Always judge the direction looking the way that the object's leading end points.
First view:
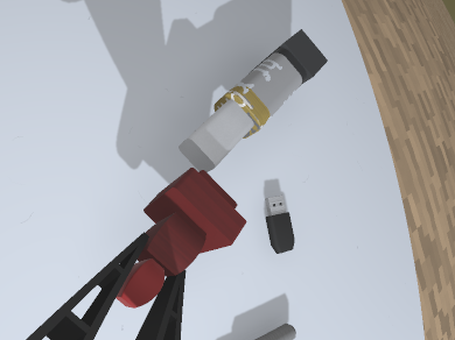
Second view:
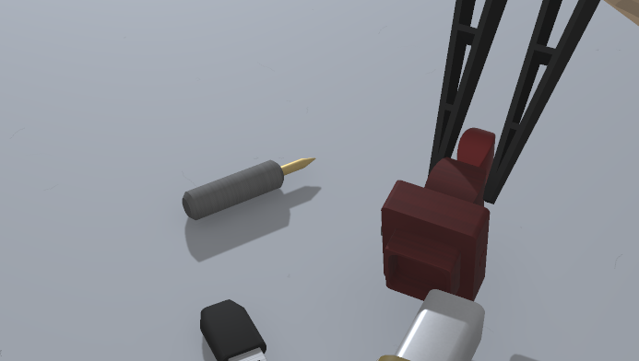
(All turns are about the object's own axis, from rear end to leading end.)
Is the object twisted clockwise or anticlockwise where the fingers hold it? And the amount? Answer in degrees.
0.7° anticlockwise
